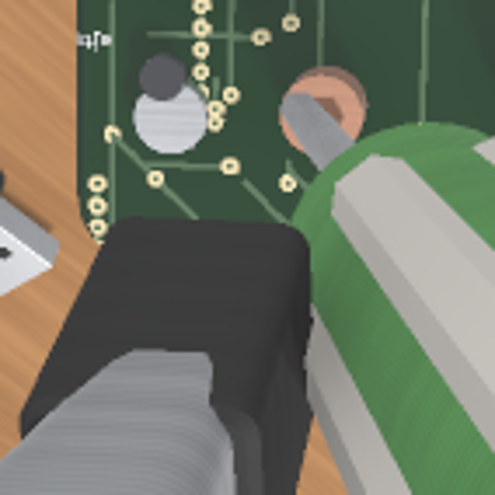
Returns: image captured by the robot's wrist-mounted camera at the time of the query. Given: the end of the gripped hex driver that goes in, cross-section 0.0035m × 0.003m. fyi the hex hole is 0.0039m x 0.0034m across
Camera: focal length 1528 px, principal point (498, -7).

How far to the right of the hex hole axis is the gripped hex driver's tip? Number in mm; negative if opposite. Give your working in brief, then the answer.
Tip at (297, 107), hex hole at (321, 116)
Gap along the axis ≈ 3.7 mm
Pushed straight in, it lands at (302, 99)
Its miss has a component of 18.3 px left
Scale that way ≈ 10.7 px/mm
Offset = 18.3 / 10.7 = 1.7 mm
So: -1.7
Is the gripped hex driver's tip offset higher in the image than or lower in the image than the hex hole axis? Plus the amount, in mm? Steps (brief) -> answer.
Tip at (297, 107), hex hole at (321, 116)
Gap along the axis ≈ 3.7 mm
Pushed straight in, it lands at (302, 99)
Its miss has a component of 16.2 px toward the top of the picture
Scale that way ≈ 10.51 px/mm
Offset = 16.2 / 10.51 = 1.5 mm
So: 1.5 mm higher
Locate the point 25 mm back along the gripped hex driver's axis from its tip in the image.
(347, 168)
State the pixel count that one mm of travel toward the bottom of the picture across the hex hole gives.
10.5
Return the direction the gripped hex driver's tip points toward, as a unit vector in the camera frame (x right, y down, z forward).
[-0.27, -0.11, 0.96]
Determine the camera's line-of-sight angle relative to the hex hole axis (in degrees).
13
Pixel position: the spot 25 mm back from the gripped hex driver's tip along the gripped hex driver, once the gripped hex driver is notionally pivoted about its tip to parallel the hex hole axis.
(255, 175)
